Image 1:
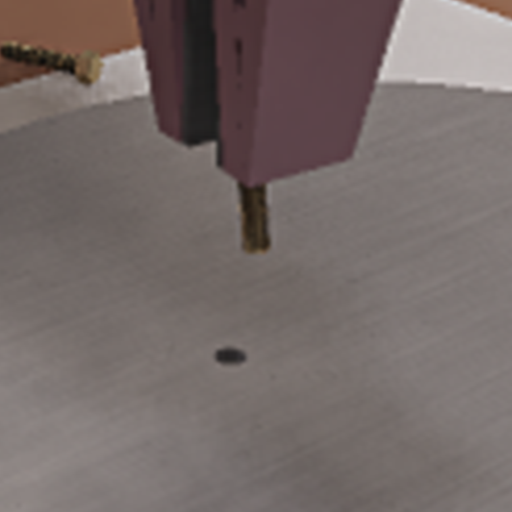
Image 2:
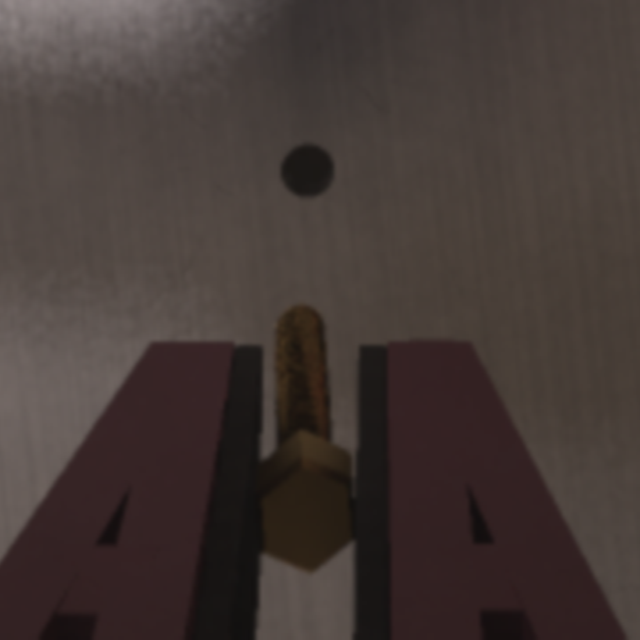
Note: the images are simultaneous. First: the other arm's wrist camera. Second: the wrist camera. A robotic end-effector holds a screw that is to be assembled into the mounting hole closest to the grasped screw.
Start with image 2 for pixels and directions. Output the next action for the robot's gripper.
Swing the screw's back end 3 degrees left and 5 degrees away from the camera, pivoting on its tip. Move the screw 3.0 mm towards the camera. Then push it straight in.
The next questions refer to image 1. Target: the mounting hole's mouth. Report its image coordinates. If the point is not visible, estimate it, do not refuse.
(230, 356)
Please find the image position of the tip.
(256, 248)
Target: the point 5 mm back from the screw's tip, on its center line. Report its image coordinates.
(253, 206)
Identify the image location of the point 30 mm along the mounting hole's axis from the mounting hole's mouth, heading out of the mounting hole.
(240, 97)
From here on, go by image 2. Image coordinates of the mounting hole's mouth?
(307, 171)
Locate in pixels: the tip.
(300, 329)
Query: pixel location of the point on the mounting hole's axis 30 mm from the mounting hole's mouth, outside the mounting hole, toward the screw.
(278, 504)
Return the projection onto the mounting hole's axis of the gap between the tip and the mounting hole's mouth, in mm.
12.1
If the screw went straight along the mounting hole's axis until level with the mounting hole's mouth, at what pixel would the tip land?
(309, 216)
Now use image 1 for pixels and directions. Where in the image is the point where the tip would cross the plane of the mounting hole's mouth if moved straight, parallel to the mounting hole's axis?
(252, 348)
